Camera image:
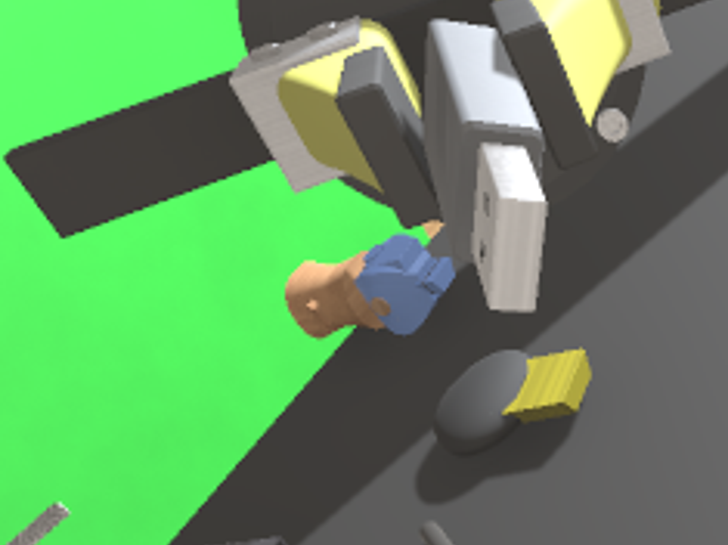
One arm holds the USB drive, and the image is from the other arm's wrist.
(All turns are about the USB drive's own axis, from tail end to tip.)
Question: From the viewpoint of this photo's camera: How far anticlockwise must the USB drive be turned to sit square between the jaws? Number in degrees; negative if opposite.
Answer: 28.8

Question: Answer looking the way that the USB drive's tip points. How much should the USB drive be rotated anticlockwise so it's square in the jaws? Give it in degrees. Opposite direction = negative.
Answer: -28.8

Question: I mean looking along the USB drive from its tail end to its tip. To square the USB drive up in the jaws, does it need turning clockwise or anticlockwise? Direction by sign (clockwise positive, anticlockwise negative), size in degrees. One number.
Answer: 28.8

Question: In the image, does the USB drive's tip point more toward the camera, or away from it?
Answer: toward

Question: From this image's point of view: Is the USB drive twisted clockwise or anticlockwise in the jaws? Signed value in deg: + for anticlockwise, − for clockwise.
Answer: -28.8
